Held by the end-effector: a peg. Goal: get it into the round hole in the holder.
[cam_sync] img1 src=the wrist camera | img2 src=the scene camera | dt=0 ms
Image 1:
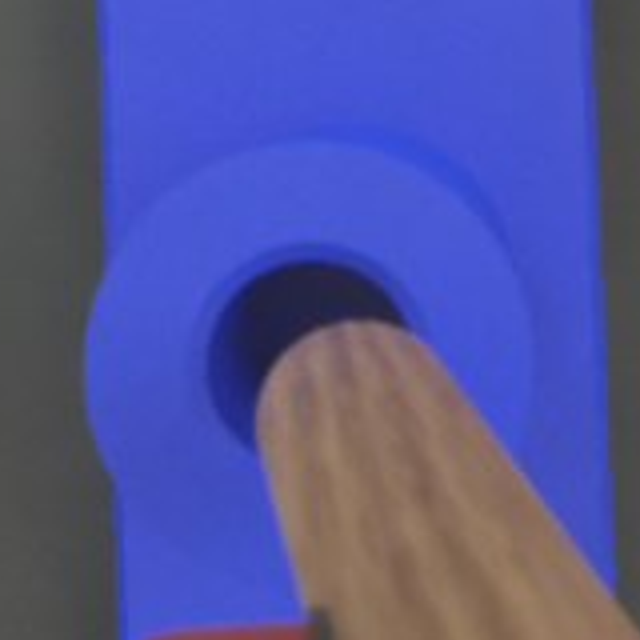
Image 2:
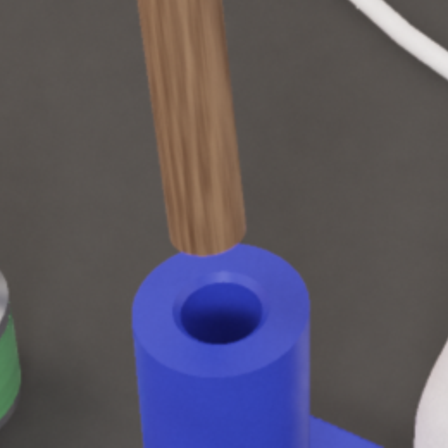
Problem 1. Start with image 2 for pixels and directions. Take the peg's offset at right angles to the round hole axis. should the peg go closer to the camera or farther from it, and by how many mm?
closer to the camera, 3.9 mm
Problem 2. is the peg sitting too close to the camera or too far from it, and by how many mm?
too far from the camera, 3.9 mm
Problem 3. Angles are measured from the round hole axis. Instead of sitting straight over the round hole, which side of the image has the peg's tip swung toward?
Right
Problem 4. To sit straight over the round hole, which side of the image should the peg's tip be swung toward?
Left
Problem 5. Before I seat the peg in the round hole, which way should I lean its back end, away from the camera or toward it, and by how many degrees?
Toward the camera, by 6 degrees.
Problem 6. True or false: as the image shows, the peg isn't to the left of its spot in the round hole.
False
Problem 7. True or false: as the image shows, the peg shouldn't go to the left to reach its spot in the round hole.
True
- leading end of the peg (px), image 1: (358,423)
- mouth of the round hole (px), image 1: (309,366)
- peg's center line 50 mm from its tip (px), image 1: (440,592)
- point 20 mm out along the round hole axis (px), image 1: (293,396)
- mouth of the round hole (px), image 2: (221,307)
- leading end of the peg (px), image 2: (208,231)
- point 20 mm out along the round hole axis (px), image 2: (217,219)
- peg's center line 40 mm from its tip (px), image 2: (182,20)
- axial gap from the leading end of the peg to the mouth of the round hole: 13.8 mm
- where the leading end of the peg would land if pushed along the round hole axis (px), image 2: (211,290)
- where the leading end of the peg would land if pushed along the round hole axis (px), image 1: (365,400)
